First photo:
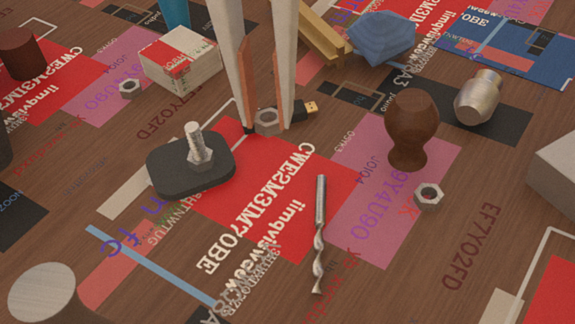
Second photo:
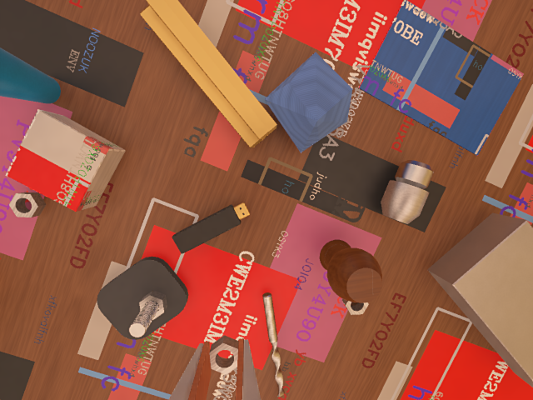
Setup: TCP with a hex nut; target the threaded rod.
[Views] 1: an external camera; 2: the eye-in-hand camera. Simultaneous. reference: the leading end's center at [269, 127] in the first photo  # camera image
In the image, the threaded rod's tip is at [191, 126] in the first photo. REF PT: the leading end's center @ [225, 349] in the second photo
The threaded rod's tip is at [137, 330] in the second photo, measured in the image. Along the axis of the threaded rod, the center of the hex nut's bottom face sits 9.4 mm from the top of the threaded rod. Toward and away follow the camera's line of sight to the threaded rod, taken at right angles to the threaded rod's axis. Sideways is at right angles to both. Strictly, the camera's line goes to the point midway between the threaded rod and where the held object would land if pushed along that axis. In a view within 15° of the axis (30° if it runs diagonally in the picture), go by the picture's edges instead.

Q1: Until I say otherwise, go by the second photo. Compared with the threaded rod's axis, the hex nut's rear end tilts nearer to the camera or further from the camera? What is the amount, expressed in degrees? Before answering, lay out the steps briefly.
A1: If it were straight, the hex nut would be seen about 36° from end-on
It's seen about 31° from end-on
Its rear end leans 36 - 31 = 5° nearer to the camera, so its leading end points further from the camera
Answer: Nearer, 5°
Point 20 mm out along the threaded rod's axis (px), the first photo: [183, 96]
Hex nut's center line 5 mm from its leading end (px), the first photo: [268, 119]
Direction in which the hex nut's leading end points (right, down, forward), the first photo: [0.08, 0.73, 0.68]
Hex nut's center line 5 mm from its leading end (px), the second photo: [225, 356]
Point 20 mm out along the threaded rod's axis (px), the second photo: [118, 358]
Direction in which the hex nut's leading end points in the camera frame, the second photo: [-0.06, -0.06, 1.00]
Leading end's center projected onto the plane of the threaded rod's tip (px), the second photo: [227, 337]
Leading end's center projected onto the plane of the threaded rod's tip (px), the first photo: [271, 141]
